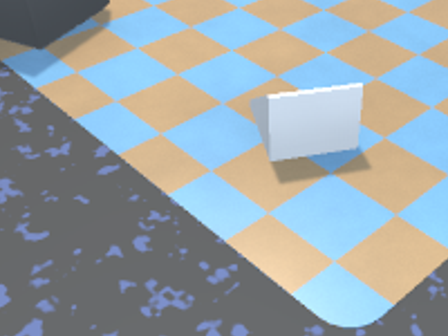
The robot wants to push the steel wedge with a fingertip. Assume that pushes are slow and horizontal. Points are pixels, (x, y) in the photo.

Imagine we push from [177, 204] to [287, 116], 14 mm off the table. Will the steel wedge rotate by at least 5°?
No
